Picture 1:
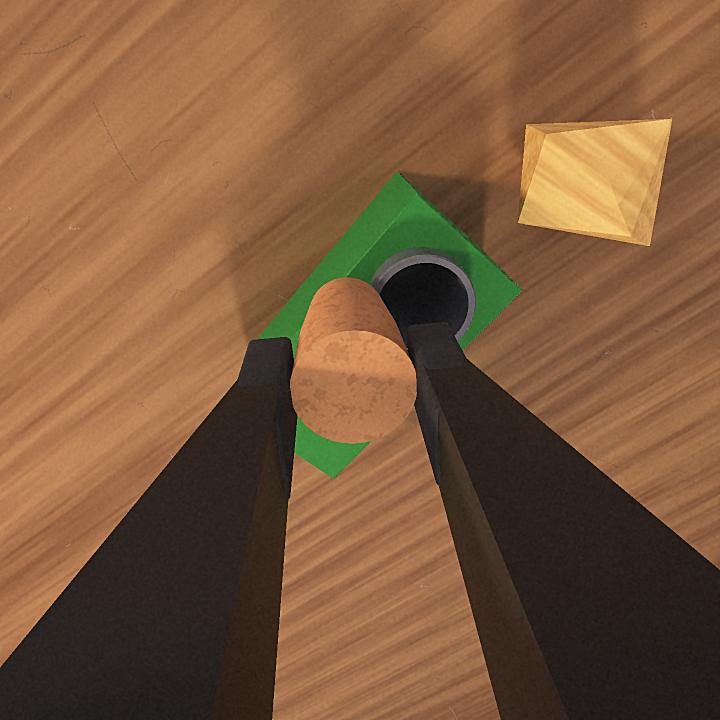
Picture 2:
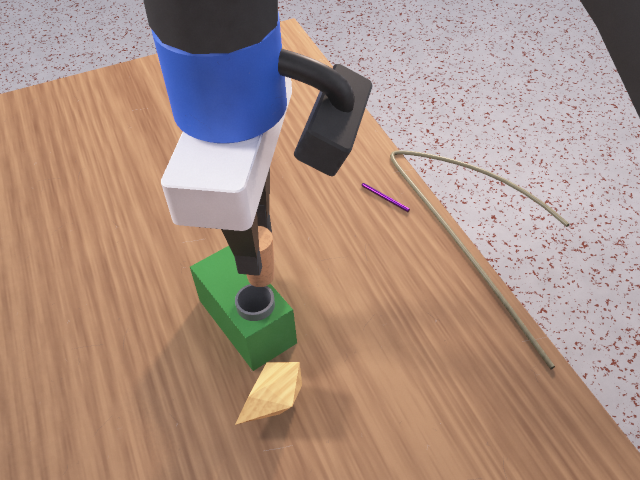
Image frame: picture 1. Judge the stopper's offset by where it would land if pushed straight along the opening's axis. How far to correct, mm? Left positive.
-20.2 mm

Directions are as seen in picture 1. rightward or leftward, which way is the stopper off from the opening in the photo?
leftward

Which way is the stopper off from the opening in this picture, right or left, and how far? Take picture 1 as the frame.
Left, 20.2 mm
